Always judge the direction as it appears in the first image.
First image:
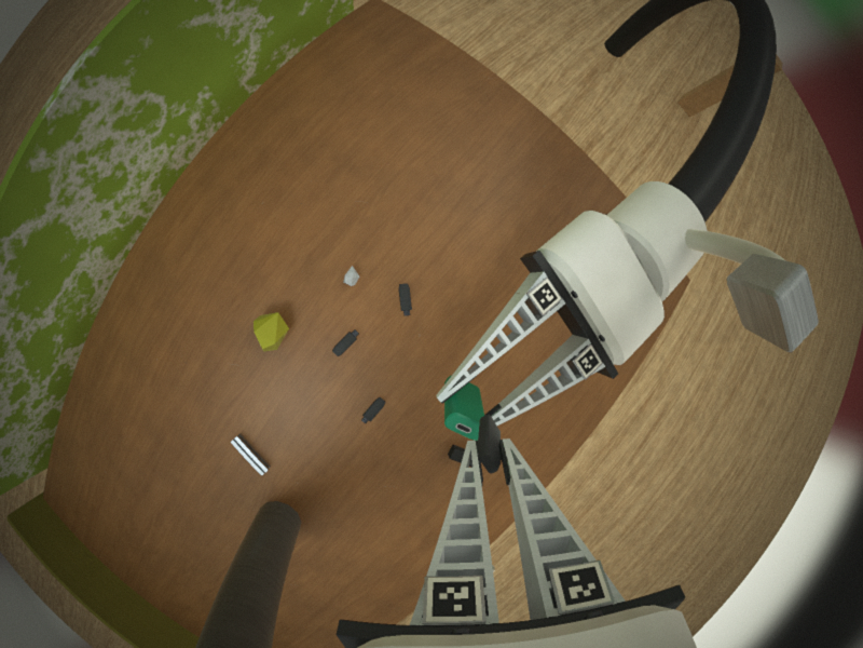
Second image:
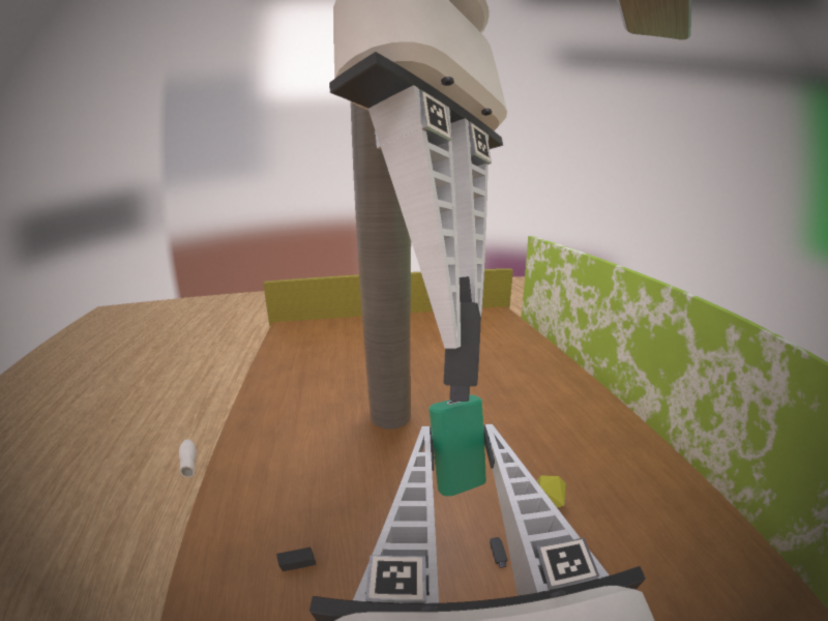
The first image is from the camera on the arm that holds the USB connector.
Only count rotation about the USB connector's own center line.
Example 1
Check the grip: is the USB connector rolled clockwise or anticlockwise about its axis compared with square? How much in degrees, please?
Anticlockwise, 31.4 degrees
